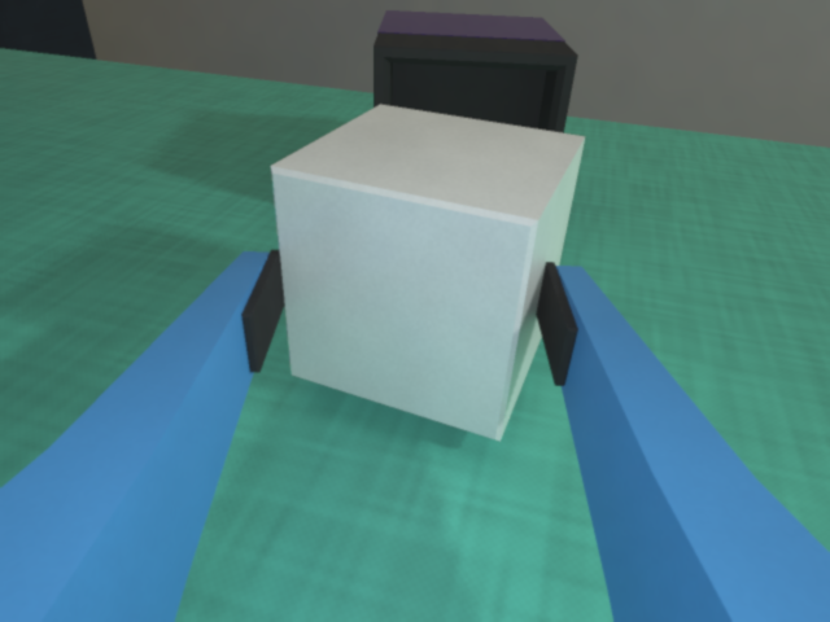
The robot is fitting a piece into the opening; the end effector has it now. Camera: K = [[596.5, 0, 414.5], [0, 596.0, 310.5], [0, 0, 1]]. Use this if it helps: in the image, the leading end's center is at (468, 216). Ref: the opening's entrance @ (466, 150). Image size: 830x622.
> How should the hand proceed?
Swing the piece's tail end 21° right and 5° away from the camera, pivoting on its leading end. Move the piece 2 mm right. Then slide it straight in.
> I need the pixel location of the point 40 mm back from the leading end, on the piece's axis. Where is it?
(408, 290)
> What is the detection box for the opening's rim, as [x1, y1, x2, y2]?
[387, 64, 558, 225]
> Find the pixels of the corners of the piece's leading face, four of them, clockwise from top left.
(385, 107), (581, 138), (545, 315), (382, 275)
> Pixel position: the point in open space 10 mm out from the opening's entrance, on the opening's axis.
(468, 161)
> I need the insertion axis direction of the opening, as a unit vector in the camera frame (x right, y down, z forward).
[0.02, -0.56, 0.83]
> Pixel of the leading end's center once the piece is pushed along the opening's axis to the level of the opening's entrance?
(460, 151)
